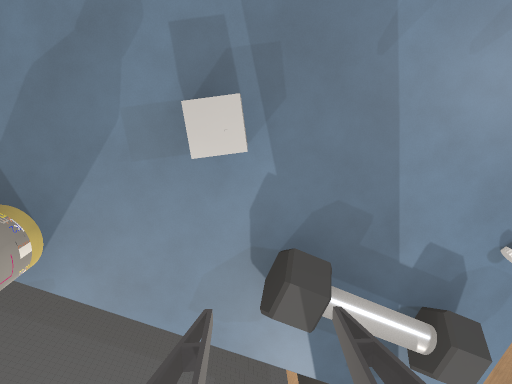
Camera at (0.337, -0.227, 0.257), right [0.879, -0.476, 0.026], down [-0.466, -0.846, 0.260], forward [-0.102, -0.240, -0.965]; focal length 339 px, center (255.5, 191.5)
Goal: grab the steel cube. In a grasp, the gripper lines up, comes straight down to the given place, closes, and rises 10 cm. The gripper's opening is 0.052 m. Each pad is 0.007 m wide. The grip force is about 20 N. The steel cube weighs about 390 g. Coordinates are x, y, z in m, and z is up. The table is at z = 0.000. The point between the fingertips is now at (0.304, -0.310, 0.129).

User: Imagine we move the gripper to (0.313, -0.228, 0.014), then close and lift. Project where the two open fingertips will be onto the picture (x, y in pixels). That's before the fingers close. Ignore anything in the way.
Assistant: (180, 120) and (255, 119)

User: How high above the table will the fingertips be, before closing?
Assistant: 0.014 m

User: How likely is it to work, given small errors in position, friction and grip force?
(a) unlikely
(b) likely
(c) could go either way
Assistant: b

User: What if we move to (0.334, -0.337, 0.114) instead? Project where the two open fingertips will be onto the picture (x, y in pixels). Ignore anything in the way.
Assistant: (297, 311) and (404, 309)

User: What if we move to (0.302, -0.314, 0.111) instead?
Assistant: (217, 300) and (323, 298)

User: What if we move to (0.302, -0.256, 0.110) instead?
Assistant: (151, 200) and (267, 198)

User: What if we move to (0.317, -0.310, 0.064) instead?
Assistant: (242, 241) and (326, 240)

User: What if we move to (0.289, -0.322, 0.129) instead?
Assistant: (198, 349) and (314, 346)
